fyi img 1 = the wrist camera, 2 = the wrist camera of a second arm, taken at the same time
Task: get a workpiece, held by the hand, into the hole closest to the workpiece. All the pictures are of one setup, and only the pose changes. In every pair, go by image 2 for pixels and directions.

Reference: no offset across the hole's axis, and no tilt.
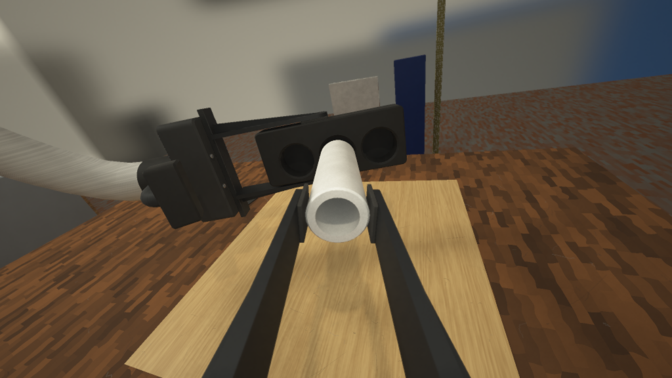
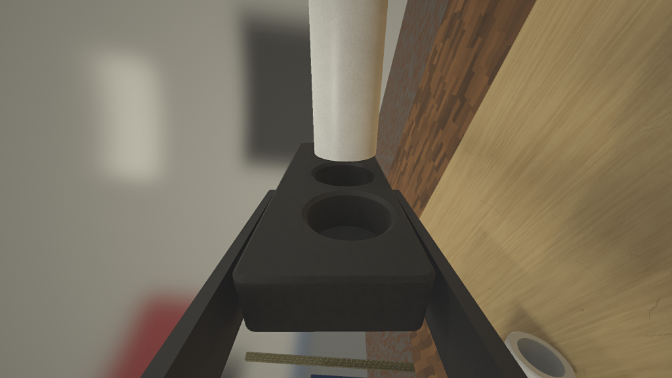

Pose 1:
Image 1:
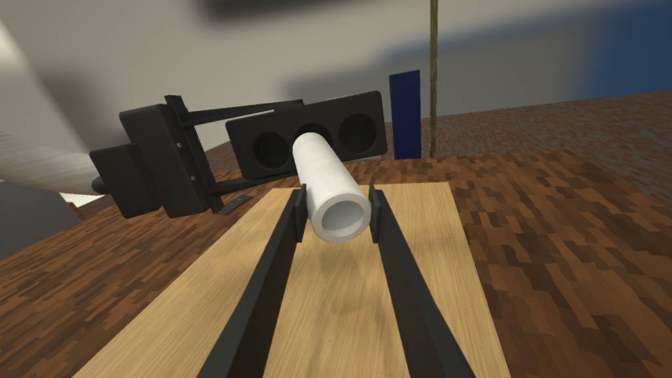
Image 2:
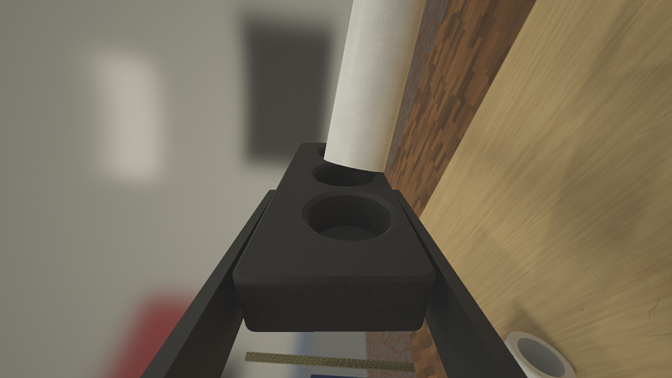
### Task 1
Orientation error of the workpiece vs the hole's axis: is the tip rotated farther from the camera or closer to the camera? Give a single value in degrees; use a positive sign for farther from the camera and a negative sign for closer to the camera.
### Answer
-14
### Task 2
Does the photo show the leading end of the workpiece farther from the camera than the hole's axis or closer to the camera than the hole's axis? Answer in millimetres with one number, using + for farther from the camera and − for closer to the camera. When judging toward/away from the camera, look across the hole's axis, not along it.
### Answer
-3.1
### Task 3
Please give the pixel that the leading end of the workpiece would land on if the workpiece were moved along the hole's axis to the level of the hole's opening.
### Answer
(353, 174)
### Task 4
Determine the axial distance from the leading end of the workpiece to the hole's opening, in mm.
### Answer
6.0

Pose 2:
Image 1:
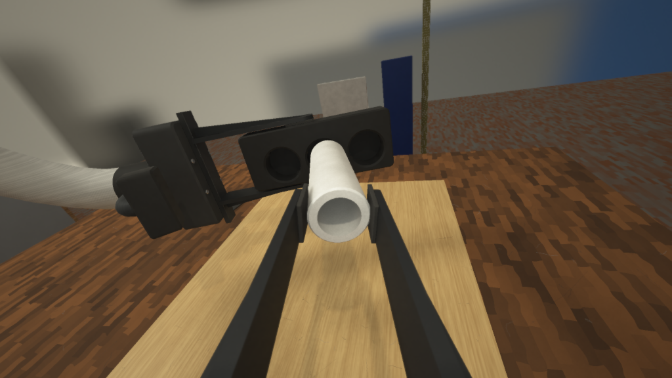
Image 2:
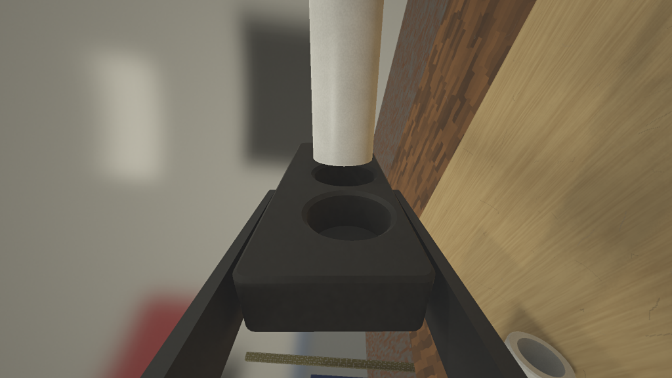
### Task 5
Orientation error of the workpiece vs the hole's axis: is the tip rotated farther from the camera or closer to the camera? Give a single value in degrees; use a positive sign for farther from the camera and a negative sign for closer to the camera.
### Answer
-3
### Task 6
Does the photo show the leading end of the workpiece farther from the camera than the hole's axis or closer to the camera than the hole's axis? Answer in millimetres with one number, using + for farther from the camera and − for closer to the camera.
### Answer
4.0
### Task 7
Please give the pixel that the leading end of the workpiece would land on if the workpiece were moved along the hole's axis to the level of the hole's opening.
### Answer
(342, 169)
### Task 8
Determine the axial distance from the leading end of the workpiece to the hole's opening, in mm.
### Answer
7.8

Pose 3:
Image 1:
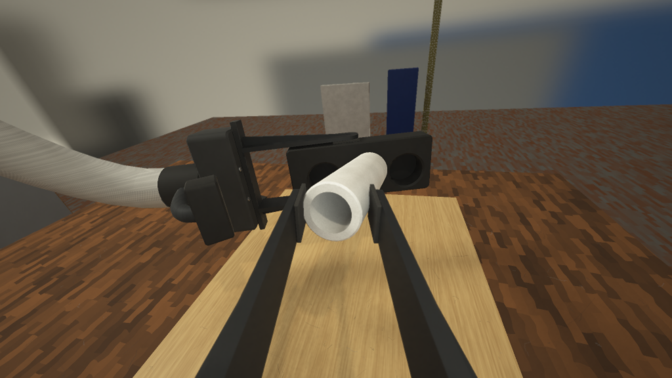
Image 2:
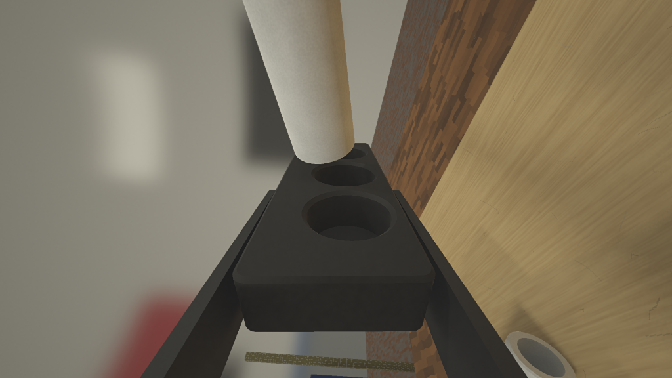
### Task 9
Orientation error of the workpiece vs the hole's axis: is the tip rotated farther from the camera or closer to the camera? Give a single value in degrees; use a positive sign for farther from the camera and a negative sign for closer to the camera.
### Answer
20
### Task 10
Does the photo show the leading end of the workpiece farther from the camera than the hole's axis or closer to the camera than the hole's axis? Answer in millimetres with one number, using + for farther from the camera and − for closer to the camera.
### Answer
1.6
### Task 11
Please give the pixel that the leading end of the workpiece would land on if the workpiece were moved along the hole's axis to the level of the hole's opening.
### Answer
(324, 171)
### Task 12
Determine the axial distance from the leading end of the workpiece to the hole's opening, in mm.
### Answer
16.5

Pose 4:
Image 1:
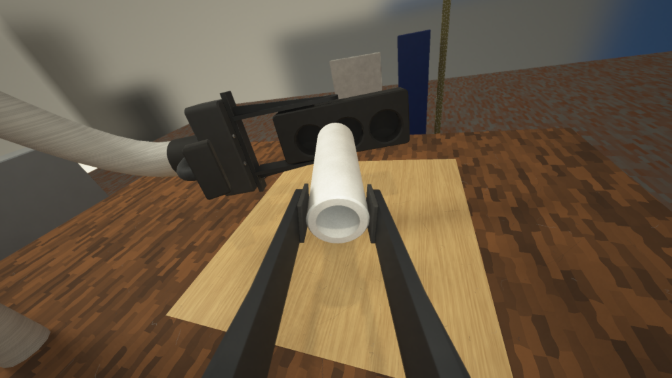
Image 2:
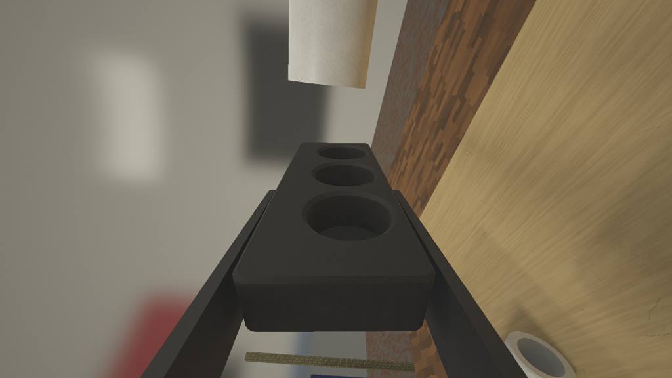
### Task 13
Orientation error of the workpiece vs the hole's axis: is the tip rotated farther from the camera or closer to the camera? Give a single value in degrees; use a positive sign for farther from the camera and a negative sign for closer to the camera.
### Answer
0
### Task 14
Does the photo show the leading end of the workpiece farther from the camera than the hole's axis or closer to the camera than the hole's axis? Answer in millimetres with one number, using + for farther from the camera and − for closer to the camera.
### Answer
-12.0
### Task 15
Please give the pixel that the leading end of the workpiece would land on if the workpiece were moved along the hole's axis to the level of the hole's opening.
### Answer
(328, 180)
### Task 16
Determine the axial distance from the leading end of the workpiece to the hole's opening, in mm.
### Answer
47.6
